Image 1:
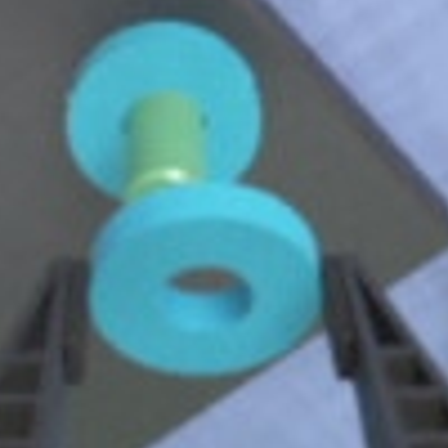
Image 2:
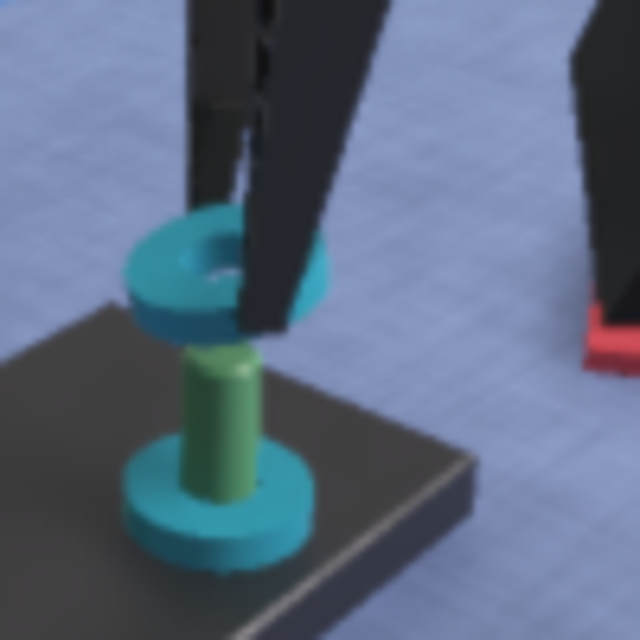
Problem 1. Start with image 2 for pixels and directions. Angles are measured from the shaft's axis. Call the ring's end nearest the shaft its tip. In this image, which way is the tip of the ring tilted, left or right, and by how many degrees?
Right, 12 degrees

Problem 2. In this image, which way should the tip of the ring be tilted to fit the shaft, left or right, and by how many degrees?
Left, 12 degrees

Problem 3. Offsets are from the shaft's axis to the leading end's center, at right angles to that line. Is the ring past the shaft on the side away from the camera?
No

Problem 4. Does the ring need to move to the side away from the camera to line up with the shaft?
Yes

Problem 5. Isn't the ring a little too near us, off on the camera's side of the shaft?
Yes
